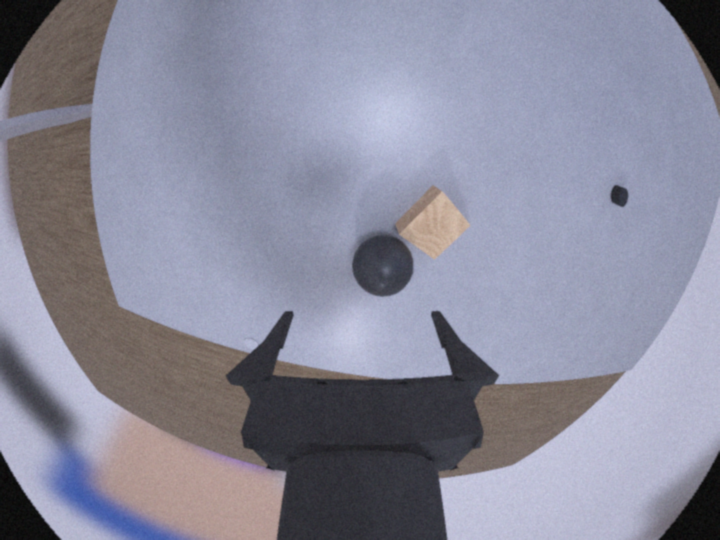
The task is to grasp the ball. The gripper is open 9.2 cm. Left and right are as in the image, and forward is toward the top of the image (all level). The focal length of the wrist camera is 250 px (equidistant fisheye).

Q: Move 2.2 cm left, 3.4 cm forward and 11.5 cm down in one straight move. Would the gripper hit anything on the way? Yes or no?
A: No
